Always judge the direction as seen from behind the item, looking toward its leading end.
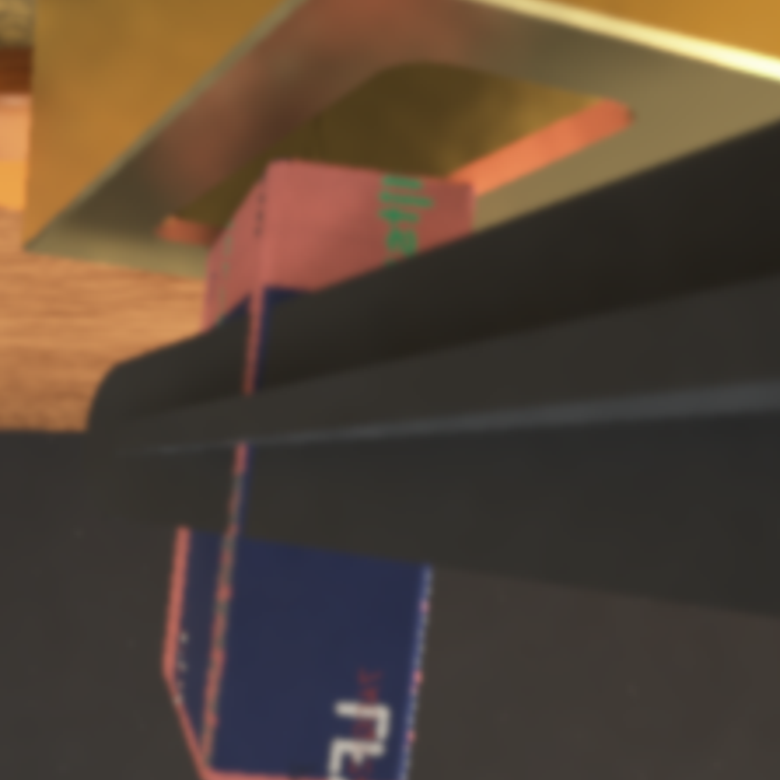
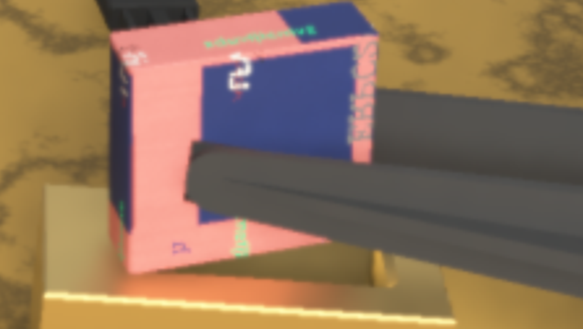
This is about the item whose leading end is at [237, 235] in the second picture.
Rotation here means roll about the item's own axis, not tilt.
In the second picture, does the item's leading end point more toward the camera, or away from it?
away
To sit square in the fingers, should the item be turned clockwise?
yes
